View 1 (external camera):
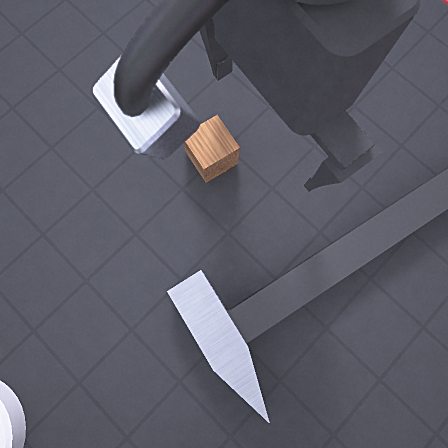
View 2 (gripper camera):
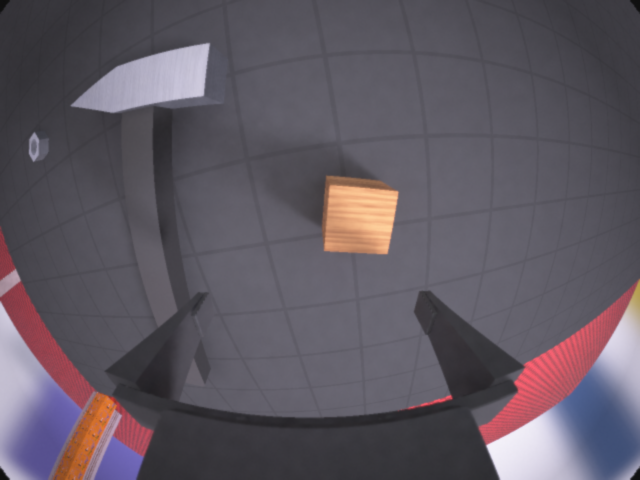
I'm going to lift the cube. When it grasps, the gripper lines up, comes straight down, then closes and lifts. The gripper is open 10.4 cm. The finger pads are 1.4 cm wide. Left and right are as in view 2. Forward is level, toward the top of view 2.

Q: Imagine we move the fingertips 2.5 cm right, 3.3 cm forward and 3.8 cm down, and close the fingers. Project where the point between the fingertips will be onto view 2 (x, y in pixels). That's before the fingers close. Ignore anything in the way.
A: [357, 215]

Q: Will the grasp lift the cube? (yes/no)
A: yes
